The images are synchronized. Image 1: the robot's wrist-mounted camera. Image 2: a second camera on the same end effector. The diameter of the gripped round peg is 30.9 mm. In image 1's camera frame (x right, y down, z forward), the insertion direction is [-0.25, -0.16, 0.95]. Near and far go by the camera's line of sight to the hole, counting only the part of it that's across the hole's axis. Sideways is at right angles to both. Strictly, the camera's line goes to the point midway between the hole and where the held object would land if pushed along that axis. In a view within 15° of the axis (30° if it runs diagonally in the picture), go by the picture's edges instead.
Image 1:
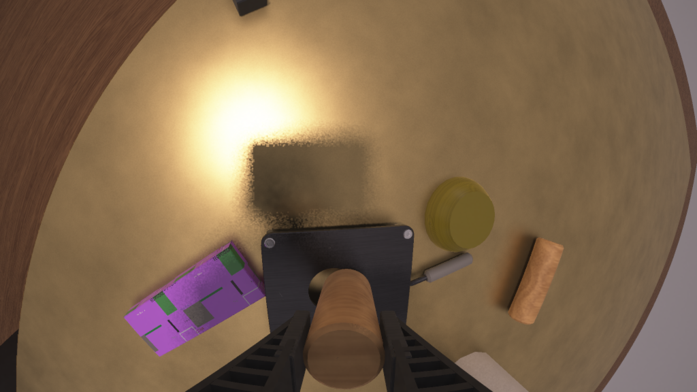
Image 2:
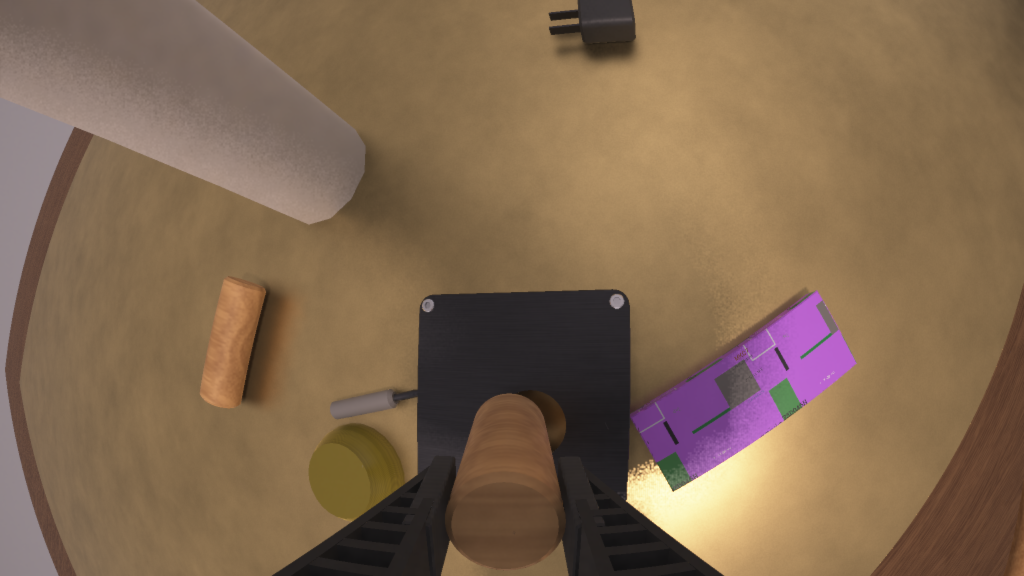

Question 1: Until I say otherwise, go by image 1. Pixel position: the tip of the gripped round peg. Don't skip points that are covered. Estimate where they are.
[346, 291]

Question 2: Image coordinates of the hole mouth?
[332, 290]

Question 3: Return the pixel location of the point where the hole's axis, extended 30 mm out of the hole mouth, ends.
[343, 314]

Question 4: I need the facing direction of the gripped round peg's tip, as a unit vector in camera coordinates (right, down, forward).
[0.00, 0.00, 1.00]

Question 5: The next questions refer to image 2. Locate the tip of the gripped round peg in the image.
[509, 426]

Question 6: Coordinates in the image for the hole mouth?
[530, 425]

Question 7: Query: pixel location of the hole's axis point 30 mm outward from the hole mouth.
[512, 436]

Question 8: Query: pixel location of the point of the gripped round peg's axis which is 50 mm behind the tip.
[507, 473]

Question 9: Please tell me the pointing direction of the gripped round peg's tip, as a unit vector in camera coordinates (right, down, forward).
[0.00, 0.00, 1.00]

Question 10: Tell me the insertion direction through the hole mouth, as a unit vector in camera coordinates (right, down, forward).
[0.25, 0.16, 0.95]

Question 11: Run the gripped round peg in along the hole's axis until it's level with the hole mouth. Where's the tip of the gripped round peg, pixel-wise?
[511, 425]

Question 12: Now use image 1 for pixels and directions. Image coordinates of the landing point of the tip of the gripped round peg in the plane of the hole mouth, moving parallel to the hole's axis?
[345, 288]

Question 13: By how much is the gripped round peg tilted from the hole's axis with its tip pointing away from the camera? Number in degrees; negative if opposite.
+14

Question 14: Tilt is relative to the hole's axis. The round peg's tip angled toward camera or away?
away

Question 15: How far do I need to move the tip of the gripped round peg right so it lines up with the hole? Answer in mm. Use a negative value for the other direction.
-8.0

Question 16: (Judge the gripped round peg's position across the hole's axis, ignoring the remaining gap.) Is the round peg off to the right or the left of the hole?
It's off to the right.
